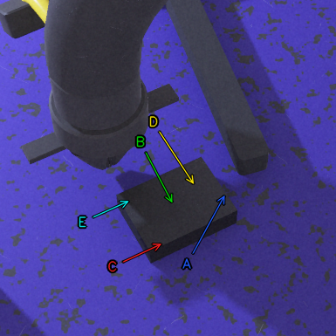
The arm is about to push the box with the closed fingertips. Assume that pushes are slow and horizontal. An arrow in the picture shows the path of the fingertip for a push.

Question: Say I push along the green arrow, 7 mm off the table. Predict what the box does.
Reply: It slides along with almost no turn.
